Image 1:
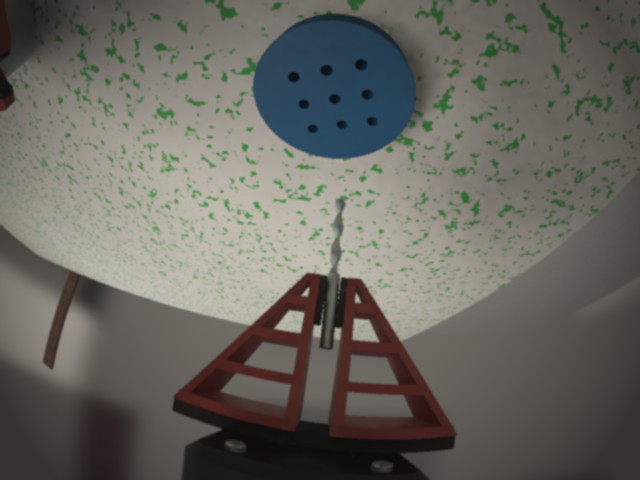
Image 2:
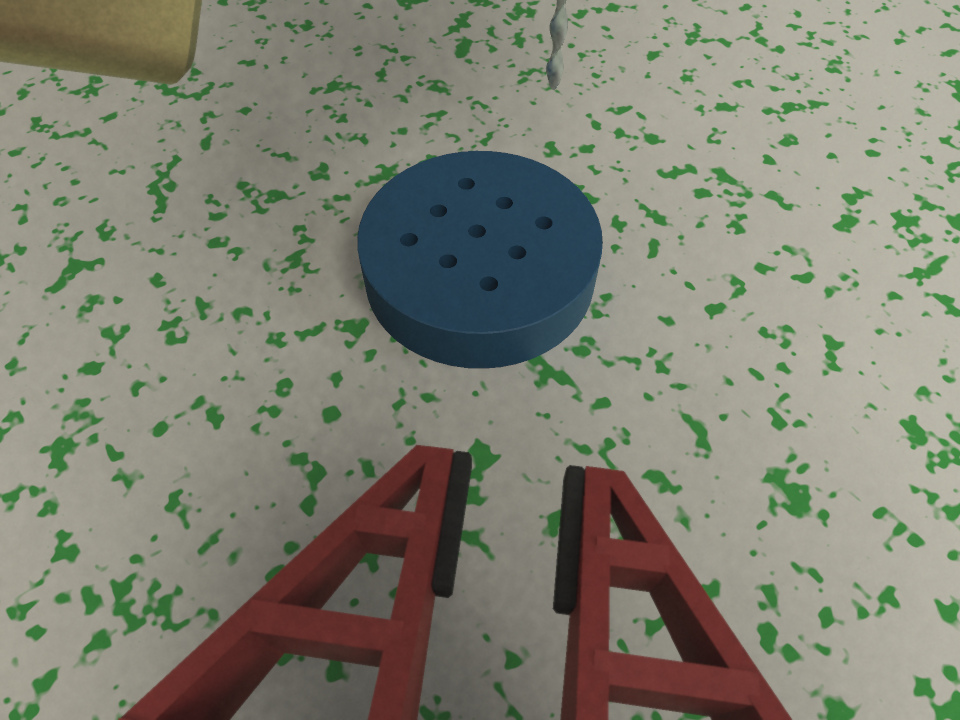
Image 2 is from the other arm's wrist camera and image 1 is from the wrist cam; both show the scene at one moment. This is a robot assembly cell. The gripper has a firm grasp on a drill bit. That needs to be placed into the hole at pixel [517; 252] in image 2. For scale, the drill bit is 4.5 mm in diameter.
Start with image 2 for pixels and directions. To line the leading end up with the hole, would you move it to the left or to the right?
Left

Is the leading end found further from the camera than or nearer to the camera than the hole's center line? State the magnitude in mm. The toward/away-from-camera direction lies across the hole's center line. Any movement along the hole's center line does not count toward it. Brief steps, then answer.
Image 2: leading end at (552, 85), hole at (517, 252)
Image 1: leading end at (340, 200), hole at (304, 104)
Let g be the gap along the axis, d the offset away from image 2's camera, and s the offset to the right in image 2
s ≈ 5.7 mm
In image 2 it looks 44.2 mm out along the axis: 0.67 g + 0.75 d - 0.02 s = 44.2
In image 1 it looks 27.7 mm across the axis (right is positive): 0.91 d - 0.42 s = 27.7
Solving: g = 29.1 mm, d = 33.1 mm
So: Further, 33.1 mm

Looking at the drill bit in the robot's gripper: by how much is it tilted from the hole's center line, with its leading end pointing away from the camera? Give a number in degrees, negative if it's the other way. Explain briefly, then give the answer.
If it were straight, the drill bit would be seen about 54° from end-on
It's seen about 56° from end-on
Its rear end leans 56 - 54 = 2° further from the camera, so its leading end points nearer to the camera
So: -2
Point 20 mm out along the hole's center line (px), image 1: (294, 130)
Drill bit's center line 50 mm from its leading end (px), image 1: (329, 320)
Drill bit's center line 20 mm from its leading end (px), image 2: (560, 11)
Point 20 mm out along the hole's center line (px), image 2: (520, 198)
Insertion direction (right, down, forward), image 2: [0.00, 0.54, 0.84]
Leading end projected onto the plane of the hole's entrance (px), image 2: (544, 170)
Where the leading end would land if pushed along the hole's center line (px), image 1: (345, 155)
